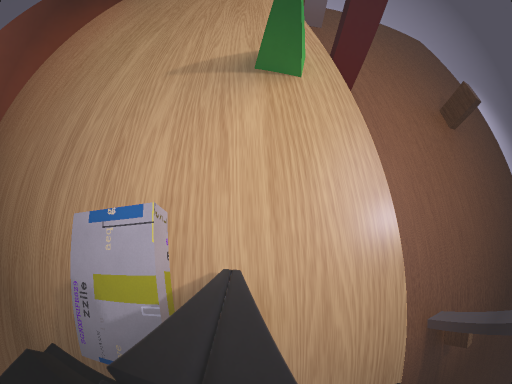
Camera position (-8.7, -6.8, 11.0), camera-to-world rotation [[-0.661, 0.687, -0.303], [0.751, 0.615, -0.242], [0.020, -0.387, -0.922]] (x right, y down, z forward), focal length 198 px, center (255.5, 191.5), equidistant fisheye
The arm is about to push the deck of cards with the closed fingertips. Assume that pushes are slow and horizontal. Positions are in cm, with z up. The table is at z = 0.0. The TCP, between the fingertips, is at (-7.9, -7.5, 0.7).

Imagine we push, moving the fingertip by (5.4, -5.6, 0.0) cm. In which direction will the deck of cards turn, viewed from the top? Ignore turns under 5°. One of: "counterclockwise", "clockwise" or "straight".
counterclockwise

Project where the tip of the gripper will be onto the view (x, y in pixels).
(108, 264)

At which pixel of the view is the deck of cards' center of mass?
(116, 289)

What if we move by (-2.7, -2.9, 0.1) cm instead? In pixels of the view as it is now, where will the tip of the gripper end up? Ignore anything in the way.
(226, 200)
